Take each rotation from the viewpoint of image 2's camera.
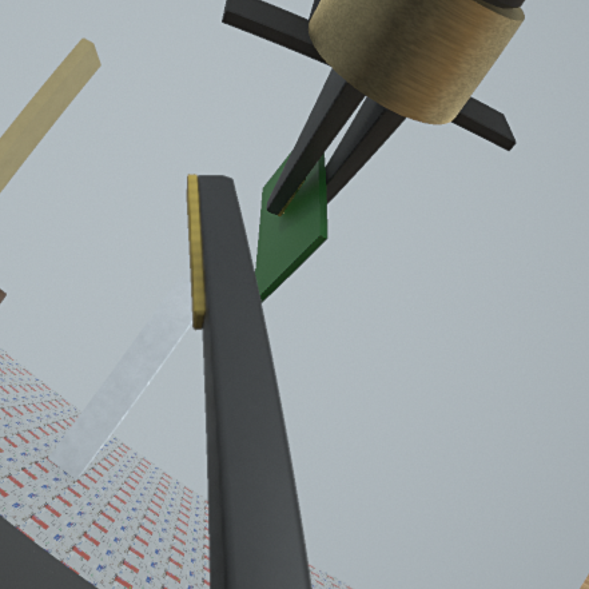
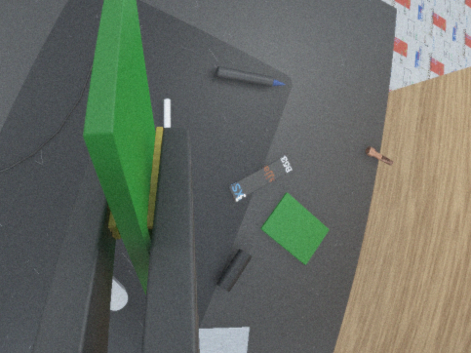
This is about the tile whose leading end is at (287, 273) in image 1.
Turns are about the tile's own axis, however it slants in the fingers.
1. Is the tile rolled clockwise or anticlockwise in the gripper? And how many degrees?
Anticlockwise, 6°
